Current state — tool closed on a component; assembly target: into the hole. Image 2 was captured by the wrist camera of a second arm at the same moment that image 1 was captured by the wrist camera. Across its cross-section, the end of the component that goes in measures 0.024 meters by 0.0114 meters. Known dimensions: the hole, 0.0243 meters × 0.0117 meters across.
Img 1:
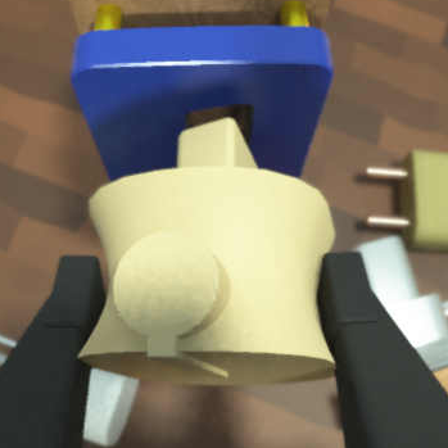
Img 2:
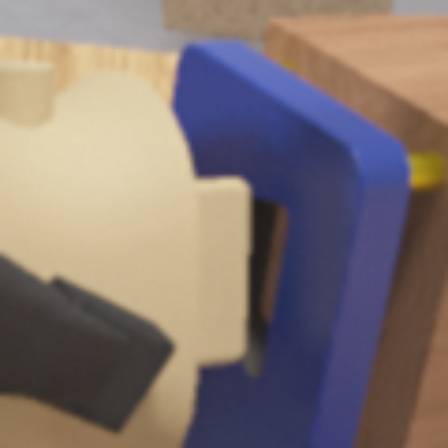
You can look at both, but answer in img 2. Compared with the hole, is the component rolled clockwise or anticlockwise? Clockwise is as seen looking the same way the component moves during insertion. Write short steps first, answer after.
Across its tip, its midline runs from [222, 347] to [226, 180]
Matched to the hole, that would run from [211, 339] to [238, 186]
So it's rolled about 16° anticlockwise
So: anticlockwise

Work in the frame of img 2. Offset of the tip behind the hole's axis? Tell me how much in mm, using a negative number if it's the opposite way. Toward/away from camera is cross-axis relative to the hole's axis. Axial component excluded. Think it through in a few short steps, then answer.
Img 2: tip at [224, 264], hole at [248, 277]
Img 1: tip at [219, 150], hole at [218, 136]
Let g be the gap along the axis, d the offset away from img 2's camera, and s the offset downward in img 2
s ≈ -2.0 mm
In img 2 it looks 2.9 mm out along the axis: 0.84 g + 0.54 d = 2.9
In img 1 it looks 0.2 mm across the axis (right is positive): -0.87 d + 0.49 s = 0.2
Solving: g = 4.3 mm, d = -1.4 mm
So: -1.4

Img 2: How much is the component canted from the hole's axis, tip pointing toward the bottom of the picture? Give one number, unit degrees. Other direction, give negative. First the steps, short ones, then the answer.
Tip at [224, 264]
20 mm back along its center line: [89, 276]
If it were straight, that would be at [91, 282]
The difference has a component of 5.5 px toward the top of the picture
At about 7.98 px/mm, that's 5.5 / 7.98 = 0.7 mm
Its back end leans asin(0.7 / 20) = 2° that way, so its tip points toward the bottom of the picture
So: +2

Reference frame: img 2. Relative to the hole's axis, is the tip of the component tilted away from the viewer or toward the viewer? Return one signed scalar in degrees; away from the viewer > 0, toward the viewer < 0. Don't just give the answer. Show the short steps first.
Tip at [224, 264]
20 mm back along its center line: [89, 276]
If it were straight, that would be at [91, 282]
The difference has a component of 1.4 px away from the viewer
At about 3.63 px/mm, that's 1.4 / 3.63 = 0.4 mm
Its back end leans asin(0.4 / 20) = 1° that way, so its tip points toward the viewer
So: -1

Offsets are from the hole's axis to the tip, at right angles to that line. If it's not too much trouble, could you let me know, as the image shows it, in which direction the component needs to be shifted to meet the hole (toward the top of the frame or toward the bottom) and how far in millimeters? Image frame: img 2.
Toward the bottom of the frame, 2.0 mm

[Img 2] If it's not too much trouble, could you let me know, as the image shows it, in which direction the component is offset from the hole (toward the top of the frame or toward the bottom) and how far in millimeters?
Toward the top of the frame, 2.0 mm

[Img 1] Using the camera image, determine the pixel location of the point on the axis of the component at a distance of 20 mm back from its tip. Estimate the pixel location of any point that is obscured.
[218, 250]

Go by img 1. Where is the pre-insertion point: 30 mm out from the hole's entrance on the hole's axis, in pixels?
[222, 284]

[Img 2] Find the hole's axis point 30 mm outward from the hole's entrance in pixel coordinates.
[48, 304]

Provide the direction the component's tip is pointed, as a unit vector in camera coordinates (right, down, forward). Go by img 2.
[0.95, -0.12, 0.30]

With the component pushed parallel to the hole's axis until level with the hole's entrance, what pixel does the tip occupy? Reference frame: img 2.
[252, 261]

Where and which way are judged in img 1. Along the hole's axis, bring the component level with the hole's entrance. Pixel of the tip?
[219, 130]

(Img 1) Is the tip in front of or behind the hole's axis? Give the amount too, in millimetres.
in front, 2.4 mm

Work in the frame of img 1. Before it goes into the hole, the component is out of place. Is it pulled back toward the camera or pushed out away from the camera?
Pulled back
